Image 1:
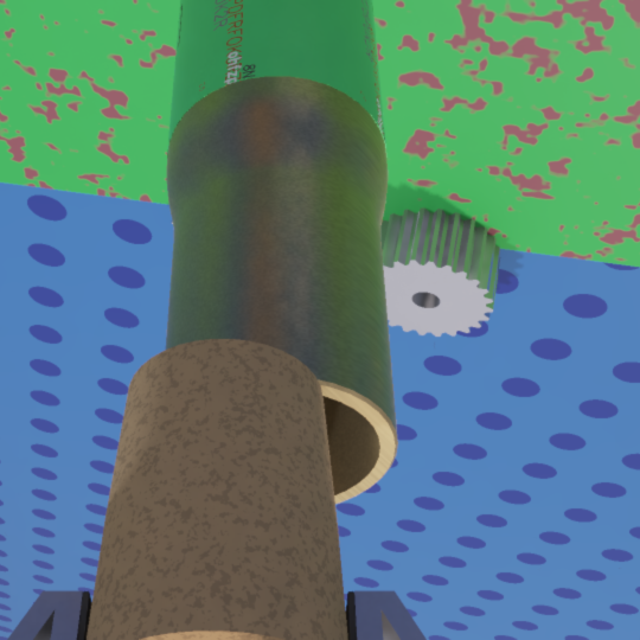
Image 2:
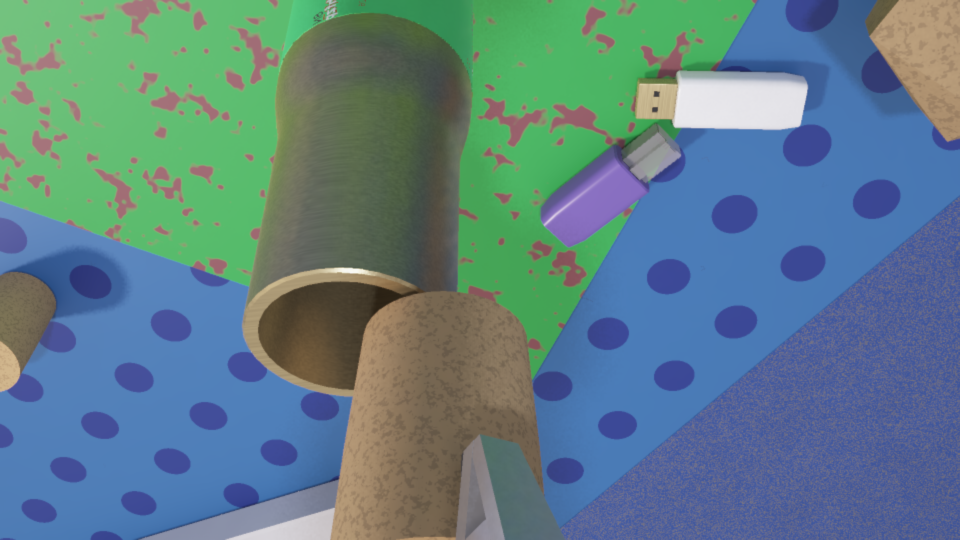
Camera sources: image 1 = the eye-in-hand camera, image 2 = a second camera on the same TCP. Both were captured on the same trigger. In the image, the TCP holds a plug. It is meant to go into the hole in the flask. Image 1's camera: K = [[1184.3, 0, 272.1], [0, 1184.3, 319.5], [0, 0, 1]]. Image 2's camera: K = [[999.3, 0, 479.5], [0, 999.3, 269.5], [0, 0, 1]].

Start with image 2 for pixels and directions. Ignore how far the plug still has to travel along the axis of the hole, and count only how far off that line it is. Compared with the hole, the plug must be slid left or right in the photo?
Left

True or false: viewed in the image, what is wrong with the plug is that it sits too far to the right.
True

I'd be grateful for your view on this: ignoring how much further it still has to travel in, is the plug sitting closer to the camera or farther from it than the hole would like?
closer
